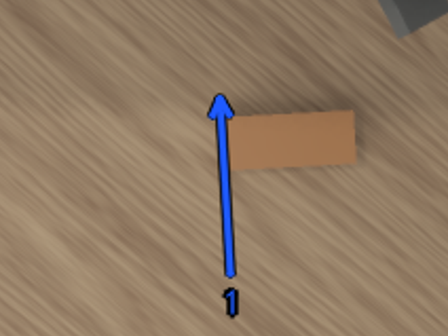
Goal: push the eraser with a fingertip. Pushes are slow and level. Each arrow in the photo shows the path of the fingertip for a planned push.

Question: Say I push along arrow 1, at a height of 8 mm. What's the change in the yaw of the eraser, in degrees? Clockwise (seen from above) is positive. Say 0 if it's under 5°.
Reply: 51
